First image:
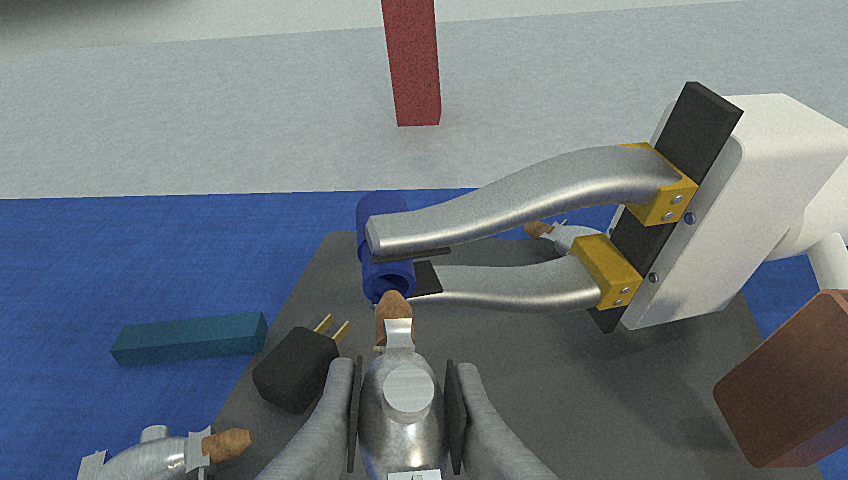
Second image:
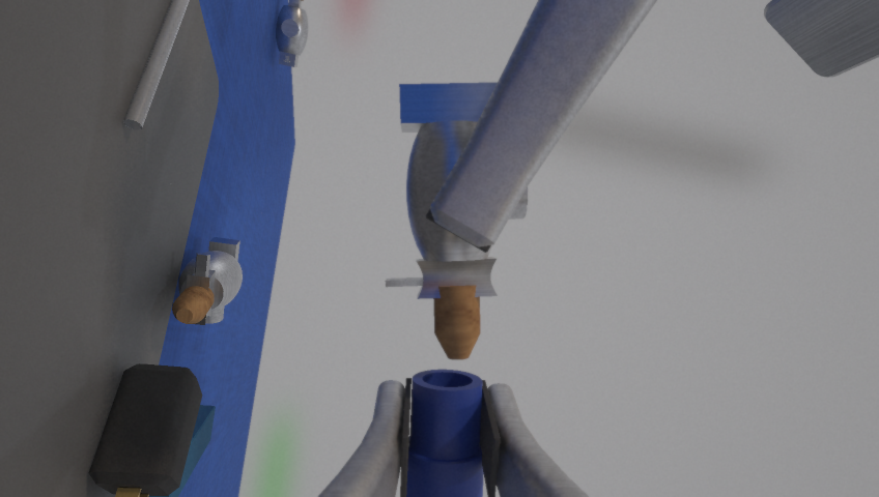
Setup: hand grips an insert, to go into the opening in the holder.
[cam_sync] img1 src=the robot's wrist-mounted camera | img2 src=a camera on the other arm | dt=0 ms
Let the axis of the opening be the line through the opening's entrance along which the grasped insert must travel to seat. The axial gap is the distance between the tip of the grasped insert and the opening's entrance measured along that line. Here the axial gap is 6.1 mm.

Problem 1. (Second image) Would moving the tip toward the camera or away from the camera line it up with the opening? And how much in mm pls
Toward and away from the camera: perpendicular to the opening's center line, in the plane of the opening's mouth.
toward, 0.2 mm
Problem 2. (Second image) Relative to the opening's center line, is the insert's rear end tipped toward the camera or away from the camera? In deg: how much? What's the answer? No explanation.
0°
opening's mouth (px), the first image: [389, 287]
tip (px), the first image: [391, 295]
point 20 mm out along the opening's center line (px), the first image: [394, 333]
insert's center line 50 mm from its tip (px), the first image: [404, 445]
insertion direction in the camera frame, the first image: [-0.13, -0.67, 0.73]
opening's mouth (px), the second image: [447, 379]
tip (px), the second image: [458, 357]
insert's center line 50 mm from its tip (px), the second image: [452, 169]
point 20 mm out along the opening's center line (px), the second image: [450, 305]
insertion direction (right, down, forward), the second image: [-0.04, 1.00, 0.04]
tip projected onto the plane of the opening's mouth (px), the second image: [457, 379]
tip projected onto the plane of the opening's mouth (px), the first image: [390, 282]
